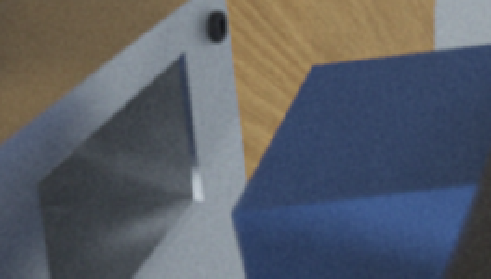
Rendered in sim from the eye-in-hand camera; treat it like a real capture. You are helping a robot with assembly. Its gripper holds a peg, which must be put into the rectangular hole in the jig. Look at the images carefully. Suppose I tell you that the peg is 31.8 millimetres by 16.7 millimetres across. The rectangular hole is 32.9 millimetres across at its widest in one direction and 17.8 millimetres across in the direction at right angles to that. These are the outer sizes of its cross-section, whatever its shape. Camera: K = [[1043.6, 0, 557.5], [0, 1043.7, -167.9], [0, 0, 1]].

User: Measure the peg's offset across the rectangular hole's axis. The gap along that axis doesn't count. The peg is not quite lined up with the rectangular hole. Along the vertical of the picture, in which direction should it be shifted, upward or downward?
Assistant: Upward
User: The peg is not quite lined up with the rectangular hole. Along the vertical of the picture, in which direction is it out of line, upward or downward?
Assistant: Downward
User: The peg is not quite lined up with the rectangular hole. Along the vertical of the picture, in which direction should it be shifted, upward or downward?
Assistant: Upward
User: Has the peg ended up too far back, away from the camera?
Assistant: Yes
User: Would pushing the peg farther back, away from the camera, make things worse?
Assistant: Yes
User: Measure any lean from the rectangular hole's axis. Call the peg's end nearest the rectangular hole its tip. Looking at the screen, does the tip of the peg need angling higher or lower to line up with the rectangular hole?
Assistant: Higher
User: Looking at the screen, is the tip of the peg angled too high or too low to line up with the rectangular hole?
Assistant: Too low
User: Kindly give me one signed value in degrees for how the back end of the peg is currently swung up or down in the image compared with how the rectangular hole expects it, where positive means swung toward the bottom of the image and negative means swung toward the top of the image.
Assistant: -3°
